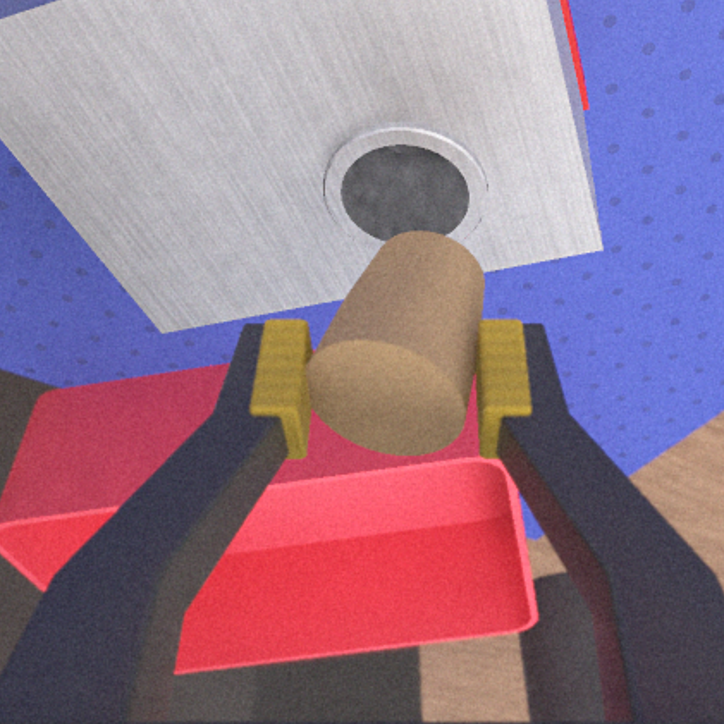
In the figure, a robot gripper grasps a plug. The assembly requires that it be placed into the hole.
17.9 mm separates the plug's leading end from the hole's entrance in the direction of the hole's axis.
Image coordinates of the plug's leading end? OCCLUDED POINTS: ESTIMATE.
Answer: x=429, y=276
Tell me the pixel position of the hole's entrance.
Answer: x=405, y=197
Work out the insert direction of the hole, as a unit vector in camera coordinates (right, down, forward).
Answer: [0.06, -0.72, 0.69]
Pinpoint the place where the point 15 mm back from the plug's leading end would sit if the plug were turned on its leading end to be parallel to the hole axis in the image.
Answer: x=424, y=341
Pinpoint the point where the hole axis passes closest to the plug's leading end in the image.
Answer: x=397, y=263
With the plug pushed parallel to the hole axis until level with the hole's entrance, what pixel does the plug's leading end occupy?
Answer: x=433, y=210
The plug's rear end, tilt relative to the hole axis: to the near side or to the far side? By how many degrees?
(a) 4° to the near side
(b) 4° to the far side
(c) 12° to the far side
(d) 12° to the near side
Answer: a
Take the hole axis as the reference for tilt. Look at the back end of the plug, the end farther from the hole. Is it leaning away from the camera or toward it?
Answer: Toward it
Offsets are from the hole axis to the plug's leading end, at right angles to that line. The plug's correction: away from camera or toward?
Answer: Toward the camera.
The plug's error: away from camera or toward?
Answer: Away from the camera.
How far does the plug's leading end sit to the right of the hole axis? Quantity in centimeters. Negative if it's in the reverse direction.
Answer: +0.6
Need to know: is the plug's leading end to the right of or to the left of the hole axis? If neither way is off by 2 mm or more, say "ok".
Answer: right
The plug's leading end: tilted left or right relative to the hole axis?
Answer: right
